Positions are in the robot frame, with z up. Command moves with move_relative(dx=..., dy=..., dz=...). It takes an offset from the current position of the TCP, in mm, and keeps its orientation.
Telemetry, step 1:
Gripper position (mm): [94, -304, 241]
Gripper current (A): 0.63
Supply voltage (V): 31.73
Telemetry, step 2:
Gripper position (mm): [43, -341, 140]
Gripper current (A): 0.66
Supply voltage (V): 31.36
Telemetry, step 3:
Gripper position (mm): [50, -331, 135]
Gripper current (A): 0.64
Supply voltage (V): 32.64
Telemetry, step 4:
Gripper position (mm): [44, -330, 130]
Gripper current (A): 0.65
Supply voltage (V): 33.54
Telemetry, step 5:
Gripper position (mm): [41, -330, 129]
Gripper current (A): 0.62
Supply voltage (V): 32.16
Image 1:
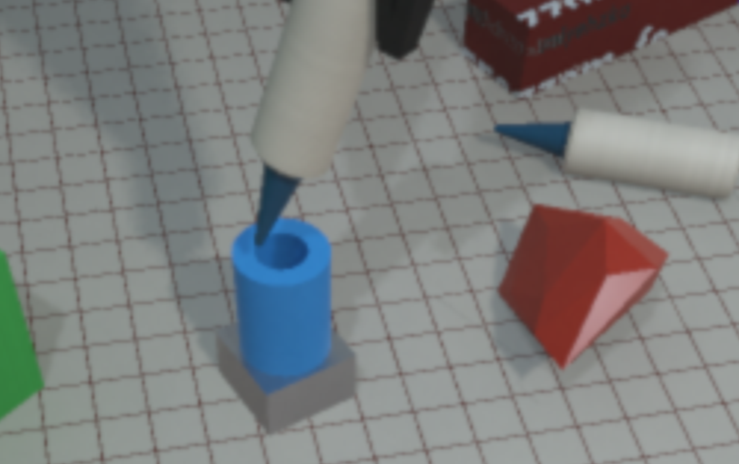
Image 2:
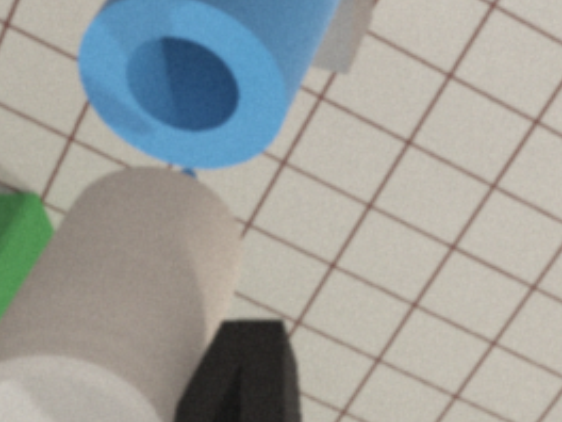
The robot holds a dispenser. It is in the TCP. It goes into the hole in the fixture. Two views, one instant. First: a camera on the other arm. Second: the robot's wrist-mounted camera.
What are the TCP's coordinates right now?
[41, -330, 129]
